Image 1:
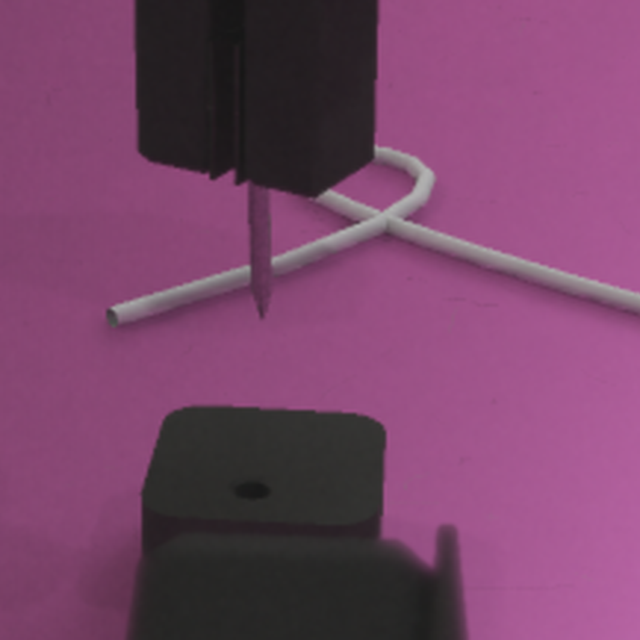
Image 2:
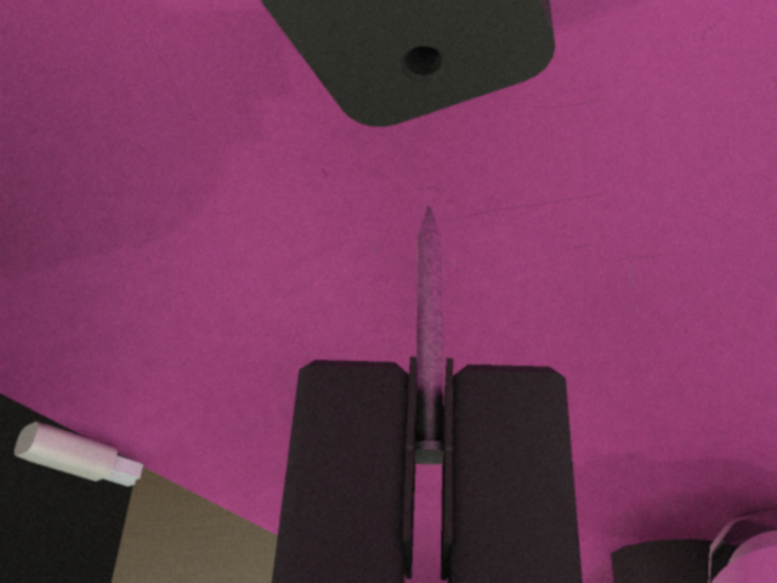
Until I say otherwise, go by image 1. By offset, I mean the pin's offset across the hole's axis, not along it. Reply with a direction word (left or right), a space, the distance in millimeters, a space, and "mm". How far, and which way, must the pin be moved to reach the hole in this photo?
left 1 mm

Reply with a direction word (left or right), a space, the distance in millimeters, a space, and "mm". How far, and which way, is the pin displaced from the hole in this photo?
right 1 mm

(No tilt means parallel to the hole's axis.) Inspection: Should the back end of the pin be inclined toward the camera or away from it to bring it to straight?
The back end should be inclined 5° away from the camera.

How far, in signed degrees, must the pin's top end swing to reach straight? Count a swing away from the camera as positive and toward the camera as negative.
+5°

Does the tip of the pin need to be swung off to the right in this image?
No.
